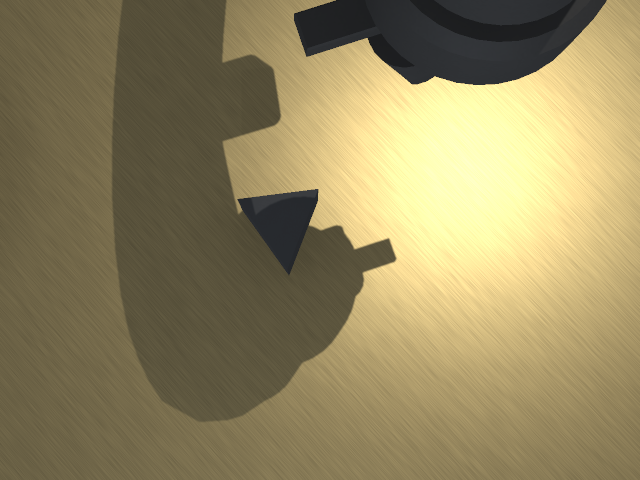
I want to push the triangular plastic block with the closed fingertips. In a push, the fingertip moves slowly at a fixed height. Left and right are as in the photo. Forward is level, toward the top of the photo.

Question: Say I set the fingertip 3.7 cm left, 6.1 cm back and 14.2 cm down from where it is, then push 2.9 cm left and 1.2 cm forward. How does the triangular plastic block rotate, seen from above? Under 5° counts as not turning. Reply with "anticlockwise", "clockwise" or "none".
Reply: clockwise
